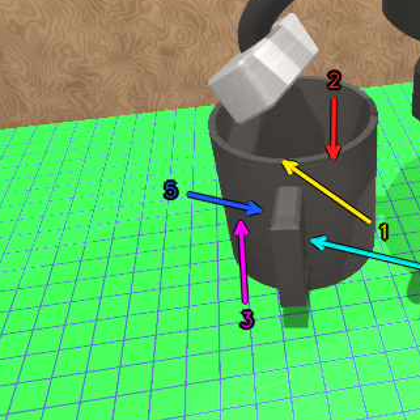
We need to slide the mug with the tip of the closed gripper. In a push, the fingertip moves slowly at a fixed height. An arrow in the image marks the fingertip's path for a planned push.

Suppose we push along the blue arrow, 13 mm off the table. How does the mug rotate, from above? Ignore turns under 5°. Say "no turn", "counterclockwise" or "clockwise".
no turn
